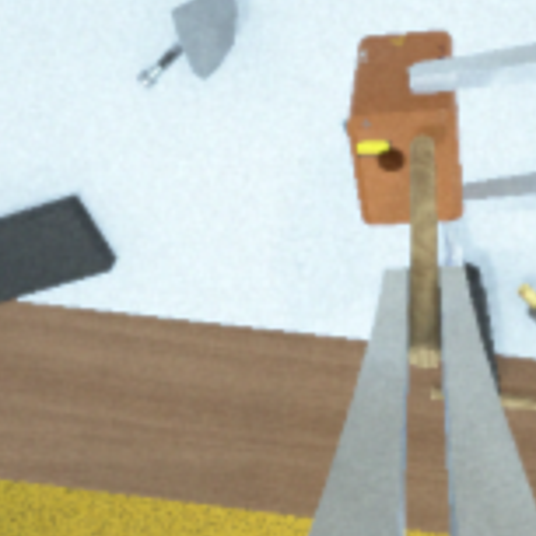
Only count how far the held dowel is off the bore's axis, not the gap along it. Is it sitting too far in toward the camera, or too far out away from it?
Too far in toward the camera
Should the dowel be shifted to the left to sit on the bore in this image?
Yes
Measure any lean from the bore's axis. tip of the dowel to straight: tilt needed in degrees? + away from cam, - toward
-2°
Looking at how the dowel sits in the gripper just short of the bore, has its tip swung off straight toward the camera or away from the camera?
Its tip has swung 2° away from the camera.
